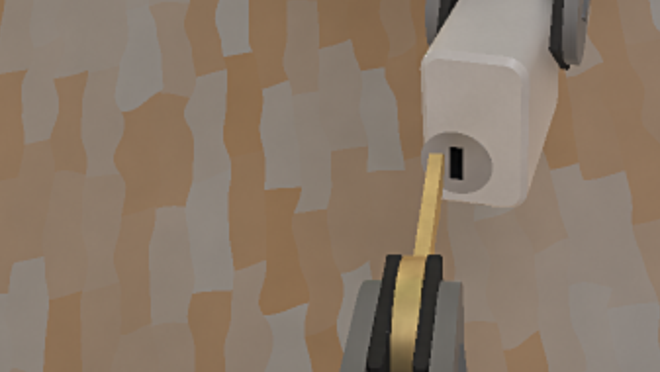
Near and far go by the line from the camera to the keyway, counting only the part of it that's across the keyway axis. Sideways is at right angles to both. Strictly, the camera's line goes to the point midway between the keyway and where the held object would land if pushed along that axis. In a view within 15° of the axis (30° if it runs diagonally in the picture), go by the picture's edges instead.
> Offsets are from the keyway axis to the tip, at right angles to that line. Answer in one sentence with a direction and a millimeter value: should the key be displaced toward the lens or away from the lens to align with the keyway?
It should be displaced 2 mm away from the lens.
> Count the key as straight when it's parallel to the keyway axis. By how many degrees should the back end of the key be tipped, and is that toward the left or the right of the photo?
10.6°, toward the left.
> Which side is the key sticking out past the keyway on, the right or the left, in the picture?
left
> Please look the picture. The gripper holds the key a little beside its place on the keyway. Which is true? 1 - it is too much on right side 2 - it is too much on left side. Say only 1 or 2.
2
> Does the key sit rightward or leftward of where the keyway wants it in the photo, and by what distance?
Leftward, 3 mm
